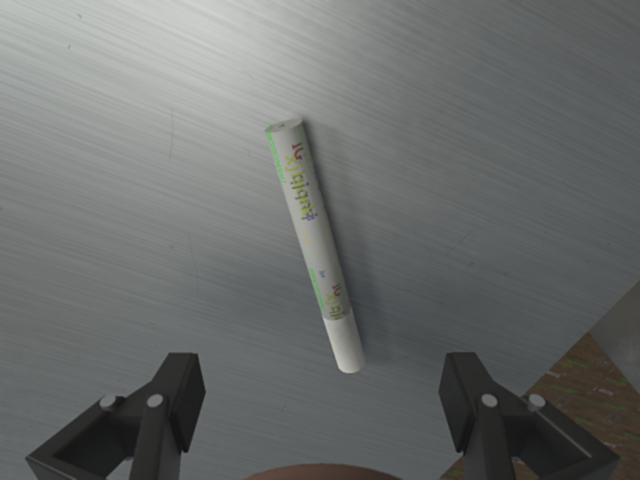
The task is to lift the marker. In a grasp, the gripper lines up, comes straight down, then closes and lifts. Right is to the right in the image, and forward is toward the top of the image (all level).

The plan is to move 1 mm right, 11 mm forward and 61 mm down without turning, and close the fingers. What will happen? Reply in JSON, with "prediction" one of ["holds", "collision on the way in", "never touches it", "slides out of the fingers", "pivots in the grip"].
{"prediction": "holds"}

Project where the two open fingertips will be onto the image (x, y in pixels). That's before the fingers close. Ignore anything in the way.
[232, 261] and [416, 261]
